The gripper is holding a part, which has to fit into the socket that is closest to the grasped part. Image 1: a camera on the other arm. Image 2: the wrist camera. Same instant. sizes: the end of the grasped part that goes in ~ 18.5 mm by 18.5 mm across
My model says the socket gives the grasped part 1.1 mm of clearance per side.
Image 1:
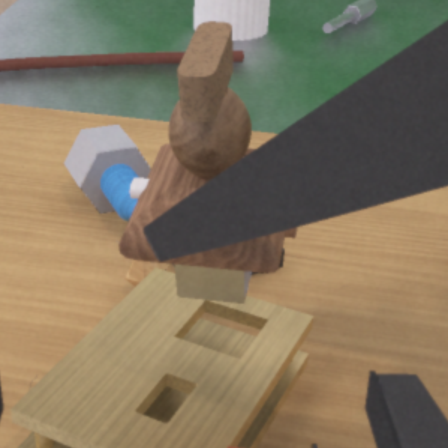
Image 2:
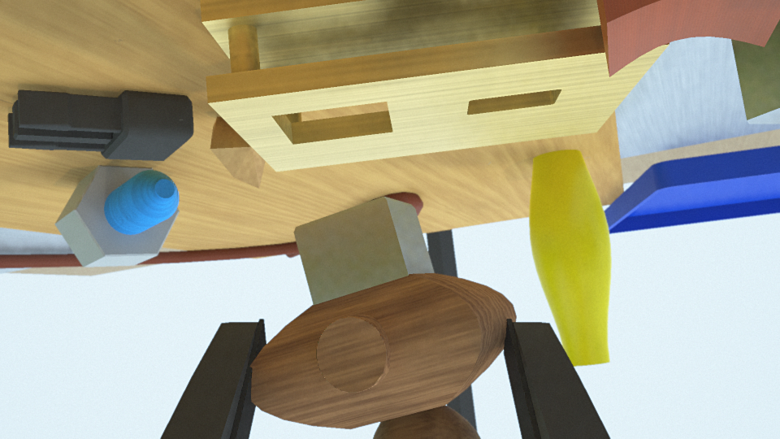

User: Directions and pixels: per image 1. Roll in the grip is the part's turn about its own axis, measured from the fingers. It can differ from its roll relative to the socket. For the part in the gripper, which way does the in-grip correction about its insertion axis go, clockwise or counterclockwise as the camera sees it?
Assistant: clockwise
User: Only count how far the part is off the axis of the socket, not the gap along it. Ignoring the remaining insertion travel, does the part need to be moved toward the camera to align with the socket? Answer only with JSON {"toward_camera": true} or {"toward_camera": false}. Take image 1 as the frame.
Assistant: {"toward_camera": false}
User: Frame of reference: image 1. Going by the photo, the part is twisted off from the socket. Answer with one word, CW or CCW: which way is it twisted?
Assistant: CCW
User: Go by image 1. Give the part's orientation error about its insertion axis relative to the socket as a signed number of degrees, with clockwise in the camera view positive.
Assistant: -15°
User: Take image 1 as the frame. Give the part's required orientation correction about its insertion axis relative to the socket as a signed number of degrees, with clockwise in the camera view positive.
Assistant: 15°
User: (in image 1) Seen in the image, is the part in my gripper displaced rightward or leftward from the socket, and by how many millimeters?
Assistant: Leftward, 2.2 mm
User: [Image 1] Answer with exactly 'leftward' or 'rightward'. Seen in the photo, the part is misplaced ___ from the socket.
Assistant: leftward
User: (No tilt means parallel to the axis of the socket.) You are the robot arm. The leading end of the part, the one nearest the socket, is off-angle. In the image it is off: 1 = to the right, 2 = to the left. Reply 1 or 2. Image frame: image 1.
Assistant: 1
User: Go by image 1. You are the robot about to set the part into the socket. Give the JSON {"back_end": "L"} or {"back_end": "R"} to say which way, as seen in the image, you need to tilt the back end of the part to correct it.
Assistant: {"back_end": "R"}
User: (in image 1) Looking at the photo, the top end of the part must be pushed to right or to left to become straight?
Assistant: right
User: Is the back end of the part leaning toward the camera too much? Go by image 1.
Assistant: Yes
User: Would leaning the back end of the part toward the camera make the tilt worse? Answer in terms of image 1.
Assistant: Yes
